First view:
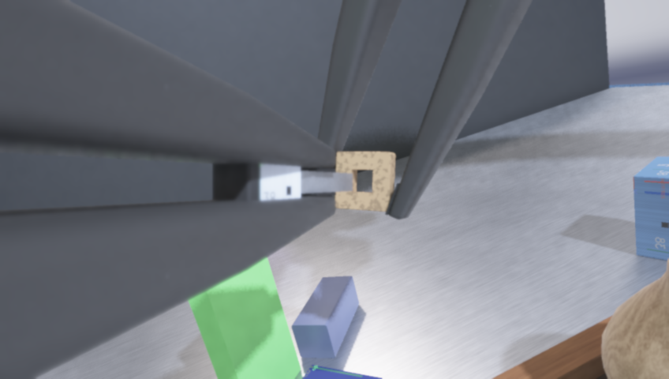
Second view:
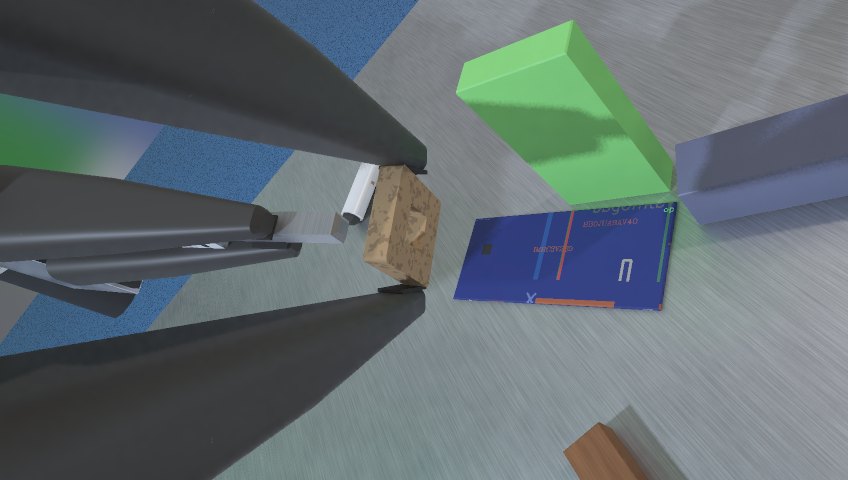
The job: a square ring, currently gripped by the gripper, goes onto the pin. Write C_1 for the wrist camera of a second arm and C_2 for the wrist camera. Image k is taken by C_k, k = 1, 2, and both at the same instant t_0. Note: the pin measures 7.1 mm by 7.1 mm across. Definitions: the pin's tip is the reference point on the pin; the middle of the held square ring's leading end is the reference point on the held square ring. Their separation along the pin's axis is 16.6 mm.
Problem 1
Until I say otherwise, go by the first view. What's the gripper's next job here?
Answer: Turn the square ring 2° clockwise, as seen from its tail end. Then guide it straight on.

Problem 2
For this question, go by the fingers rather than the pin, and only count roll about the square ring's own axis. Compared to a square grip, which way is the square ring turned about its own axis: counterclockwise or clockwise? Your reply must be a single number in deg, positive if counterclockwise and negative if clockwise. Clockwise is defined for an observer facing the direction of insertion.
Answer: -20
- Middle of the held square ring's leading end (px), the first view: [361, 180]
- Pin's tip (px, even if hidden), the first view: [346, 182]
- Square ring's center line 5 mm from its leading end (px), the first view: [365, 181]
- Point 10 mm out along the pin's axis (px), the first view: [355, 182]
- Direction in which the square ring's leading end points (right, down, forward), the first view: [-0.43, 0.01, -0.90]
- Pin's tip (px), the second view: [343, 227]
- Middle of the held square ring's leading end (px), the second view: [393, 228]
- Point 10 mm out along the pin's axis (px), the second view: [374, 228]
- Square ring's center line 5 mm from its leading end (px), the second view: [410, 228]
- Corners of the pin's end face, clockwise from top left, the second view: [341, 217], [349, 223], [346, 237], [338, 232]
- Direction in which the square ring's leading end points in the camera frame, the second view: [-0.90, -0.02, 0.43]
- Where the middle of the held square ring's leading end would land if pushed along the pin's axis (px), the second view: [342, 227]
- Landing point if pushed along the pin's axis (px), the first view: [346, 180]
